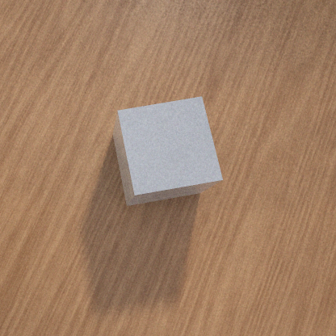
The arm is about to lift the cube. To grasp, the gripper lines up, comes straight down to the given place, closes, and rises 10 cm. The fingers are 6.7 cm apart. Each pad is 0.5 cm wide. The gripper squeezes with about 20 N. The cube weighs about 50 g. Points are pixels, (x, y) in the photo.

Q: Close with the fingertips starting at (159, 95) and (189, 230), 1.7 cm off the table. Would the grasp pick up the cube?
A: Yes.
